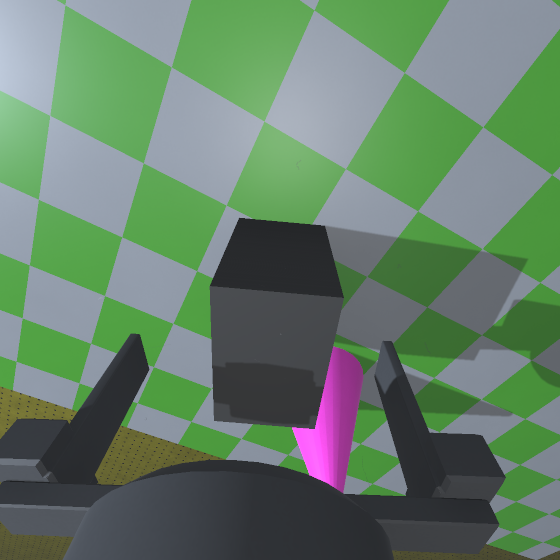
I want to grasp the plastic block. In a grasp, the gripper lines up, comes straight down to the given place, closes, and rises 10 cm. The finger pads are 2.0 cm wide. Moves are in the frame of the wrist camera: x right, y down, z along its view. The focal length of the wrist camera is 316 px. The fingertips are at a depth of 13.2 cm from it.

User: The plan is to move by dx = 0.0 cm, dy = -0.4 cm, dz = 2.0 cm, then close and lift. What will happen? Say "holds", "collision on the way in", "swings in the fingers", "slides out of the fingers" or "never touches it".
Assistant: holds

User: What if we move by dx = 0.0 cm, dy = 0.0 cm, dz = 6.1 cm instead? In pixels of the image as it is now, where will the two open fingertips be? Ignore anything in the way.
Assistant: [188, 328] and [346, 333]

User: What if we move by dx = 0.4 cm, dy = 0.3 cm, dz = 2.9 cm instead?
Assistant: [177, 344] and [367, 350]

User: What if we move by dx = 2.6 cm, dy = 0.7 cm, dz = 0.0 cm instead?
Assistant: [207, 368] and [439, 375]
